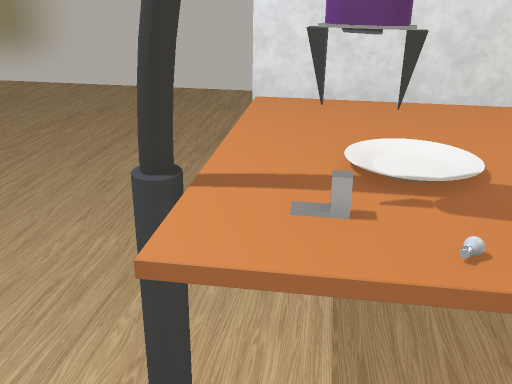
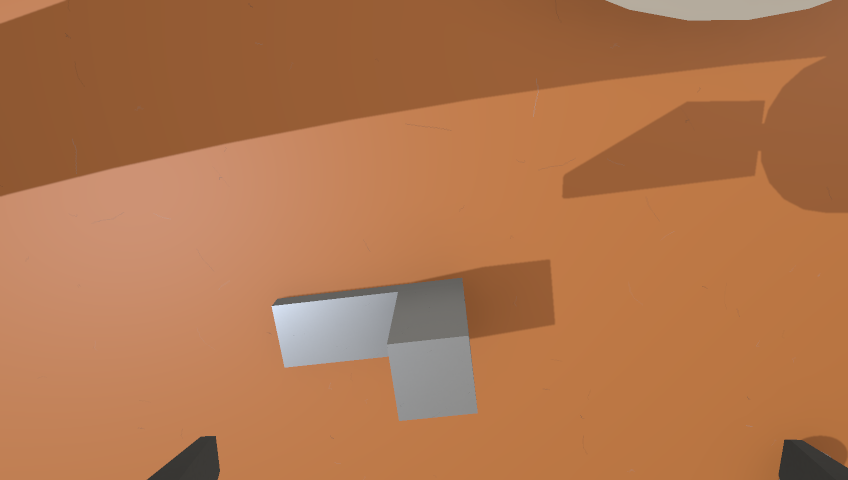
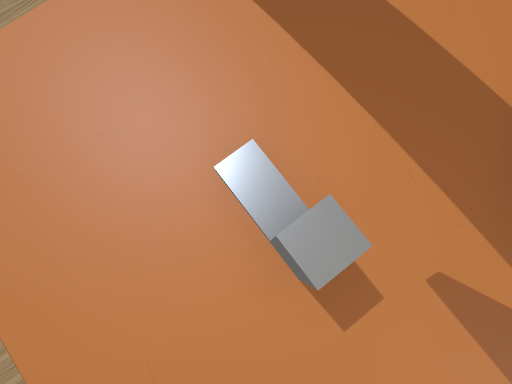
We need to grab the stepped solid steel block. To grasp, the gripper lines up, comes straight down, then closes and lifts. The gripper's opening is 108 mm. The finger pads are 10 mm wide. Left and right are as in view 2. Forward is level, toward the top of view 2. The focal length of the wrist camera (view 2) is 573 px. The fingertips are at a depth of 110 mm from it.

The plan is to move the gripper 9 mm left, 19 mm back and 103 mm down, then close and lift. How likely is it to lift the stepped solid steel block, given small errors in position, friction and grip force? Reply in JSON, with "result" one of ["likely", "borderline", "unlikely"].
{"result": "likely"}

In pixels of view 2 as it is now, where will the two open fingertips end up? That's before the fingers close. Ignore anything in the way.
(300, 327) and (588, 327)

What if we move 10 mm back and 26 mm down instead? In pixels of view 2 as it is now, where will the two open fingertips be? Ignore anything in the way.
(262, 421) and (711, 423)
